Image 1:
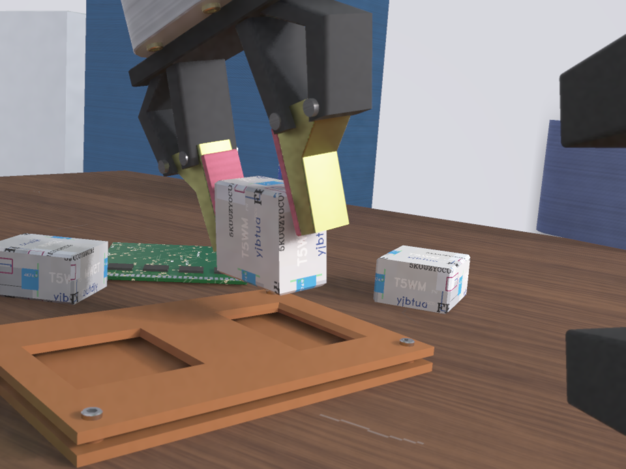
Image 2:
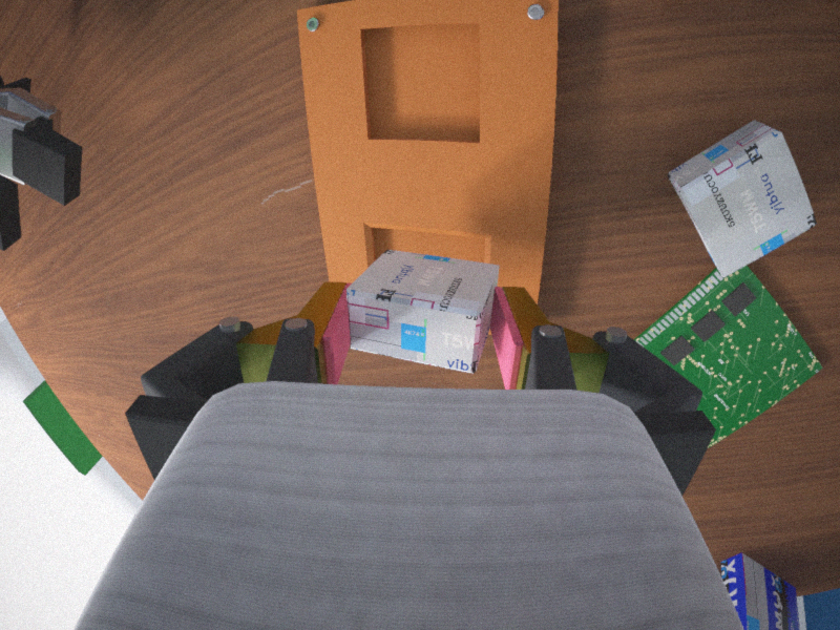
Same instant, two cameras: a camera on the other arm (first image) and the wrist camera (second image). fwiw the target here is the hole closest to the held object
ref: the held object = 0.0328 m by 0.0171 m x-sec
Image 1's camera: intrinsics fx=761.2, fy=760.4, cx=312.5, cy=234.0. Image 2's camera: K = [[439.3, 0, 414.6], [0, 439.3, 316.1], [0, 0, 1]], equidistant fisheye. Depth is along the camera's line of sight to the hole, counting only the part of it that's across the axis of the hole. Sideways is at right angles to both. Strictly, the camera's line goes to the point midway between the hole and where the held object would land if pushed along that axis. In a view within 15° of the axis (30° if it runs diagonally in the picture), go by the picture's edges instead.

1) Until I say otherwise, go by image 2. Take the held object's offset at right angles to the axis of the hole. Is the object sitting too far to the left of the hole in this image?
No

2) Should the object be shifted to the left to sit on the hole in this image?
Yes

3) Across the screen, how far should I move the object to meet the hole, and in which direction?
7 mm to the left

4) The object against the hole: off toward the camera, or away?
toward the camera

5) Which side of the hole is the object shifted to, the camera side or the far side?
The camera side, 5 mm.

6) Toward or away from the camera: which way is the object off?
Toward the camera

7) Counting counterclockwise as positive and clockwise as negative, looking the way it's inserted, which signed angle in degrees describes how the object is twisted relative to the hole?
-2°

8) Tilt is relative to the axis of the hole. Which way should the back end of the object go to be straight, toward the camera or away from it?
Away from the camera, by 5°.

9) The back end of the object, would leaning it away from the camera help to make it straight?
Yes
